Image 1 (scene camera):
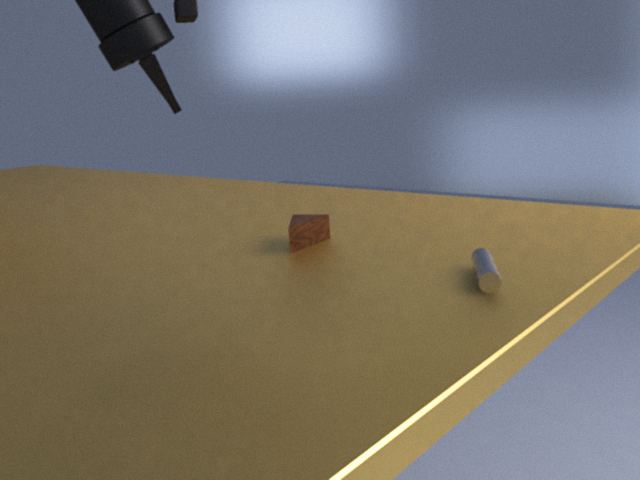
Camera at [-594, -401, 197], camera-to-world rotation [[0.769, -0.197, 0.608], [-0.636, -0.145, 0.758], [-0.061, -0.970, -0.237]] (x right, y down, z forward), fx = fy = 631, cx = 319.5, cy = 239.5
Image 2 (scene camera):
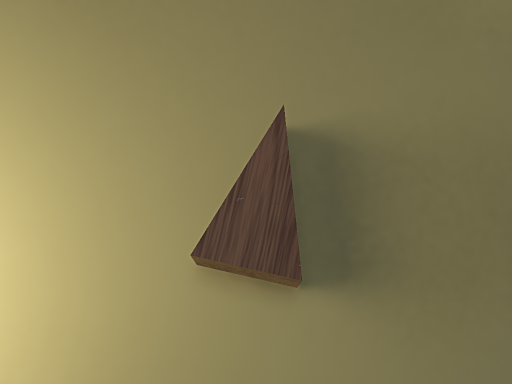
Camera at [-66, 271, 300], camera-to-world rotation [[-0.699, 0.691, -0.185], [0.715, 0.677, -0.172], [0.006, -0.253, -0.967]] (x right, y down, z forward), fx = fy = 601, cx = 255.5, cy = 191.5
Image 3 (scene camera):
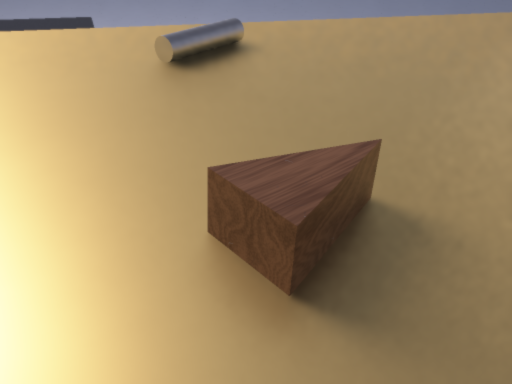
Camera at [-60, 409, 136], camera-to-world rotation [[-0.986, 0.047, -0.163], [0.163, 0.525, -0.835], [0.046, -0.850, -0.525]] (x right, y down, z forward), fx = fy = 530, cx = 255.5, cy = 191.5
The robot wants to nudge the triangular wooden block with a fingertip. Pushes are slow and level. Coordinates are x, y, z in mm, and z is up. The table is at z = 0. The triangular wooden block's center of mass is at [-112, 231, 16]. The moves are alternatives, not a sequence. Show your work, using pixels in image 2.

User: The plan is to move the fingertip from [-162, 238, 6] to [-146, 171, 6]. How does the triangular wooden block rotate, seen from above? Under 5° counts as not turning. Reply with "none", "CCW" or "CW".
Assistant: Center of mass: [258, 218]
Path: [337, 162] to [222, 99]
Looking along the push, its line passes 47 mm right of the center of mass.
Pushing on the right turns it counterclockwise.
Answer: CCW

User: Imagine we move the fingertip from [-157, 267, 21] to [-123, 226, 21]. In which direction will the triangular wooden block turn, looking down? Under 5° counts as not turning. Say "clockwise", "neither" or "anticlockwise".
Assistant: Center of mass: [258, 218]
Path: [379, 202] to [268, 193]
Looking along the push, its line passes 12 mm right of the center of mass.
Pushing on the right turns it counterclockwise.
Answer: anticlockwise

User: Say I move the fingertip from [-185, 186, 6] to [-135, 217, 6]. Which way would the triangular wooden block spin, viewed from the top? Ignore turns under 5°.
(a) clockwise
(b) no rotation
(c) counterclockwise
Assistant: Center of mass: [258, 218]
Path: [294, 68] to [270, 171]
The line of the push goes through the center of mass.
That leaves almost no lever to turn it.
Answer: b

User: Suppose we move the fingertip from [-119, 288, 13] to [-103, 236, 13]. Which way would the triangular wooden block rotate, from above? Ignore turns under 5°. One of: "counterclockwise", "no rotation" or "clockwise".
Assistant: Center of mass: [258, 218]
Path: [356, 290] to [254, 239]
Looking along the push, its line passes 10 mm left of the center of mass.
Pushing on the left turns it clockwise.
Answer: clockwise

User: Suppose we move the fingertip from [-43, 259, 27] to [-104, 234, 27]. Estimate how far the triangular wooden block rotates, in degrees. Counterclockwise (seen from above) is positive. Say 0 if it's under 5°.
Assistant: Center of mass: [258, 218]
Path: [194, 367] to [252, 229]
The line of the push goes through the center of mass.
That leaves almost no lever to turn it.
Answer: 0
